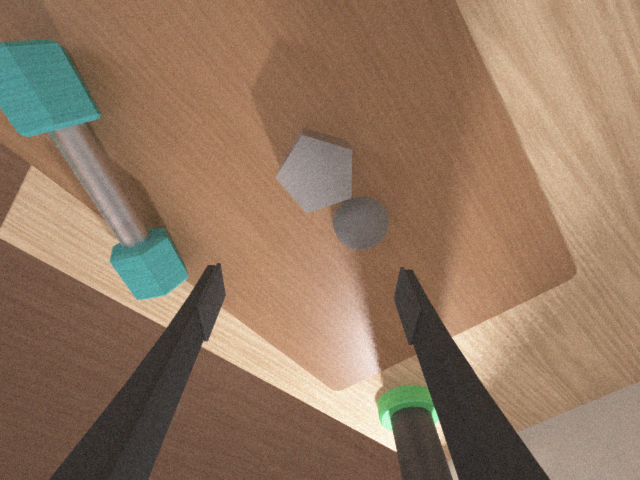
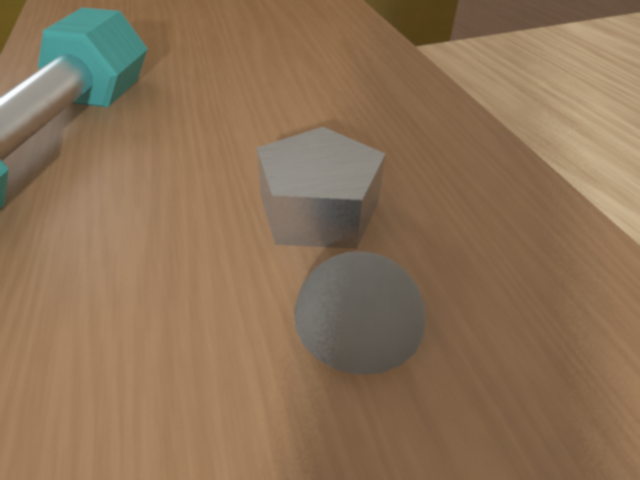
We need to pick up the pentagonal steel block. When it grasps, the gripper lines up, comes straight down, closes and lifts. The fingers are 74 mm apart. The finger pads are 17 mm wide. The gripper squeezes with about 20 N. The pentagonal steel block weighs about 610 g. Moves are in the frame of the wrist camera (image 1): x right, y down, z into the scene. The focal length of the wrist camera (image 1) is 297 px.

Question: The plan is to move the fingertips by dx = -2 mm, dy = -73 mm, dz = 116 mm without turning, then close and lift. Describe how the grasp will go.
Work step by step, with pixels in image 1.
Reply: Open fingertips: (267, 171) and (357, 173)
Their height above the table: 18 mm
Way in: clear.
The fingers overlap it by 11 mm from their tips.
Width at the pads: 60 mm
Once gripped, the pads press on it head-on.
Weight: about 610 g
Center of mass: (317, 170), 3 mm horizontally from the middle of where it's gripped
The pads can hold that.
Answer: It's held firmly, and lifts cleanly.
